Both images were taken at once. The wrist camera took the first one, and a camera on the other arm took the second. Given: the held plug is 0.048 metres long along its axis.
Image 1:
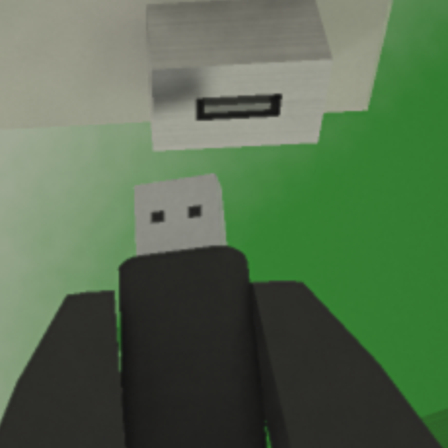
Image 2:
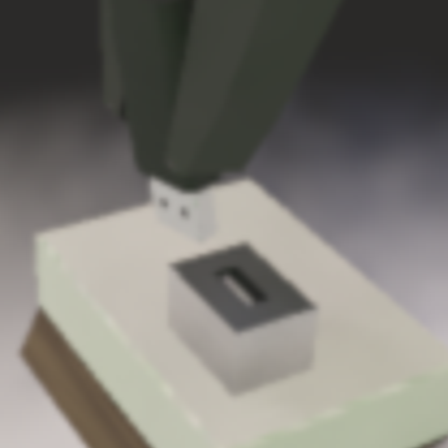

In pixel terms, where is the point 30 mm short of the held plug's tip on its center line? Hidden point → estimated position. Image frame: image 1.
[191, 393]
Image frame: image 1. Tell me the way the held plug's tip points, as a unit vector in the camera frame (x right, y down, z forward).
[0.01, -0.84, 0.55]
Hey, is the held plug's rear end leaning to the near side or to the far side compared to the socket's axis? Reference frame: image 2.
Near side
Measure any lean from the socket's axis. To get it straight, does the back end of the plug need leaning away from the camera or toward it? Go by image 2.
Away from the camera
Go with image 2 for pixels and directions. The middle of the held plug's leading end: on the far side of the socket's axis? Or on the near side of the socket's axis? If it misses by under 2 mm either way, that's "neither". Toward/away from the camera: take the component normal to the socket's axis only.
Far side
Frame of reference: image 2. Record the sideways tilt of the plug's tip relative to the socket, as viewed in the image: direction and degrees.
Right, 9°
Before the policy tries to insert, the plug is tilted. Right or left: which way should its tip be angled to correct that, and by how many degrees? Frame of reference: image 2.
Left, 9 degrees
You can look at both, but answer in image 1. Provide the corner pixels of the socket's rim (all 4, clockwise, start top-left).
[195, 98], [282, 93], [279, 116], [195, 121]
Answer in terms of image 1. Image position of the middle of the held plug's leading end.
[177, 185]
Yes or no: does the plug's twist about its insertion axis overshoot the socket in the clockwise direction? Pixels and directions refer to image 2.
No
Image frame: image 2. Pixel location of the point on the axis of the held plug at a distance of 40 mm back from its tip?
[156, 30]
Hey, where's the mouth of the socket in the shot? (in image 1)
[238, 107]
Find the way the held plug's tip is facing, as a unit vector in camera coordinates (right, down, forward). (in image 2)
[0.01, 0.77, 0.64]
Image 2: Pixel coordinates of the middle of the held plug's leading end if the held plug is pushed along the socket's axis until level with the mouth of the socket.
[186, 268]
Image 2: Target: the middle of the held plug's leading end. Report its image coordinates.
[187, 227]
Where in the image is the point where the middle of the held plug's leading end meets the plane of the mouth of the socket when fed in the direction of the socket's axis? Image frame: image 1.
[172, 139]
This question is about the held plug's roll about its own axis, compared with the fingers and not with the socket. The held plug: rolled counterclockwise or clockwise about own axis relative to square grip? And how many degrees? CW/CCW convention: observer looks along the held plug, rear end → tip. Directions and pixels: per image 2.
Counterclockwise, 15°
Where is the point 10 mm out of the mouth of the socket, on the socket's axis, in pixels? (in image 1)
[247, 159]
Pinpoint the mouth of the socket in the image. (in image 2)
[241, 285]
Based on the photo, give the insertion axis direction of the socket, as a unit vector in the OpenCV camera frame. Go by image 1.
[0.01, -0.73, 0.69]
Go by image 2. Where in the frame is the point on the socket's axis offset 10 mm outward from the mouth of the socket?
[244, 239]
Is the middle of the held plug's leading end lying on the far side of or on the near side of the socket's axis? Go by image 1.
Far side
